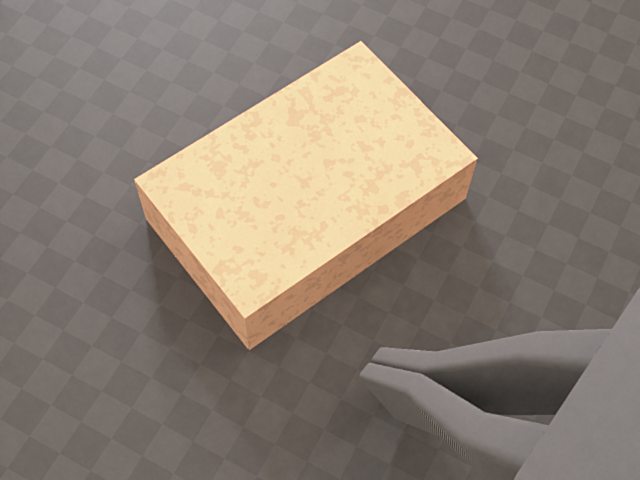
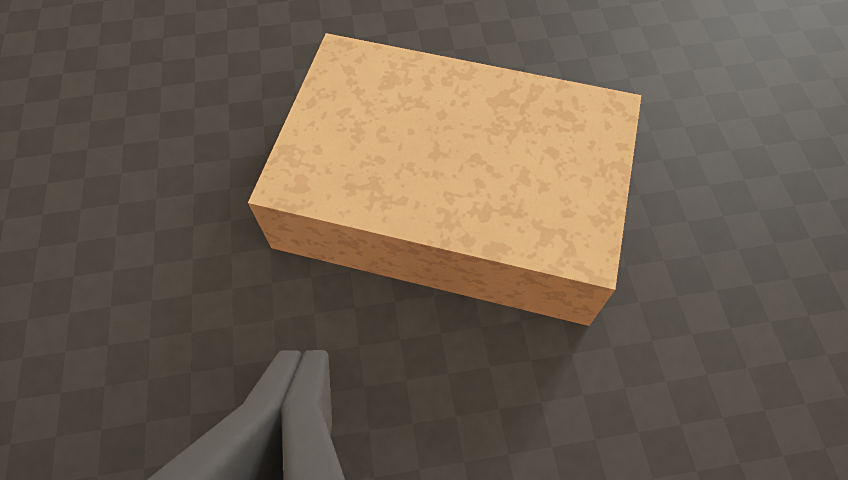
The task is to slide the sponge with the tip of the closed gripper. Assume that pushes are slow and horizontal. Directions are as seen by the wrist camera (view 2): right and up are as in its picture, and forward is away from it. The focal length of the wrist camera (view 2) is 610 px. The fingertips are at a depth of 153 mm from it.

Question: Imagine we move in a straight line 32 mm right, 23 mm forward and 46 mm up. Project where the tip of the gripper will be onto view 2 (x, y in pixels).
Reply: (433, 210)

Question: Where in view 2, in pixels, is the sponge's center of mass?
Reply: (452, 173)

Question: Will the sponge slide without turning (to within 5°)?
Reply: Yes

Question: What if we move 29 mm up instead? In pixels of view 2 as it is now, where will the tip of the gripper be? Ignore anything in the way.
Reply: (305, 275)

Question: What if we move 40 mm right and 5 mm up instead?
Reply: (464, 369)
